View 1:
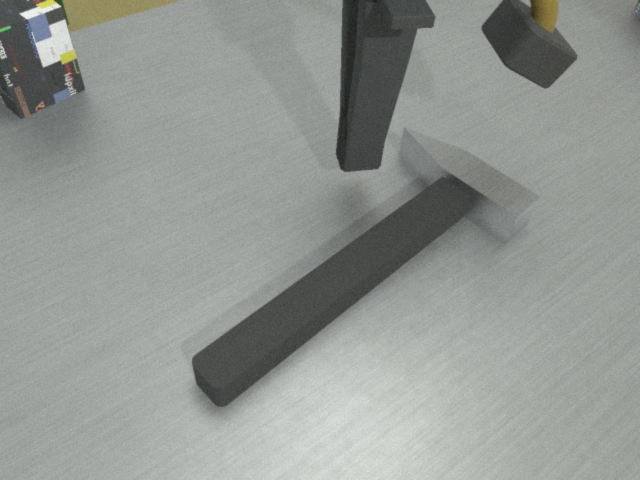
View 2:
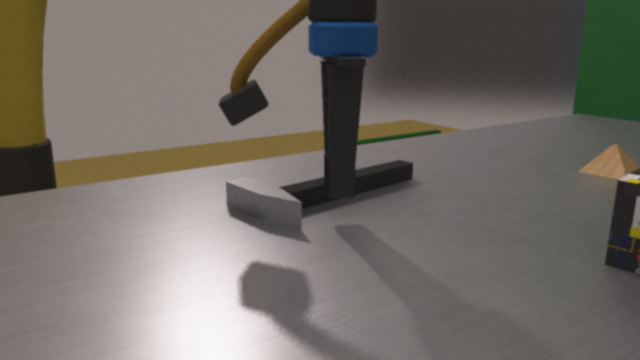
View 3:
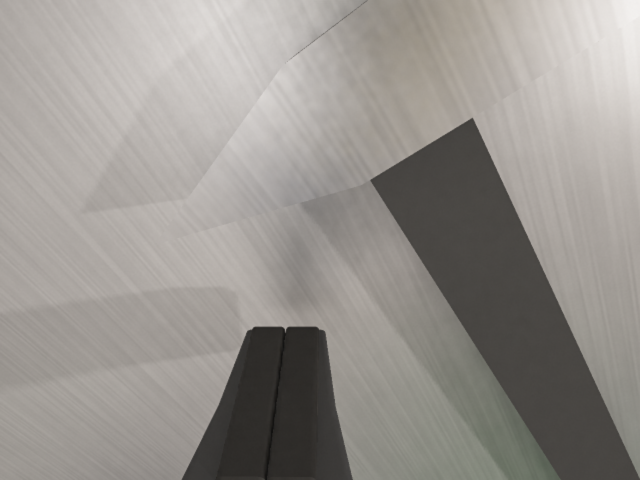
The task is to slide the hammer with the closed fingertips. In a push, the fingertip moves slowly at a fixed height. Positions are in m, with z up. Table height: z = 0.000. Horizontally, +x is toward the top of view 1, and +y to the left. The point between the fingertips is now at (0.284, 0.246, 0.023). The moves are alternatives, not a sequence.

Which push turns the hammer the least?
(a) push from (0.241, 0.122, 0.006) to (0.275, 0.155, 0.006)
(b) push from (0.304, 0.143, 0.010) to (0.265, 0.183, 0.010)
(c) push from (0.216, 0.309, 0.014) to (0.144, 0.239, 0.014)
(b)
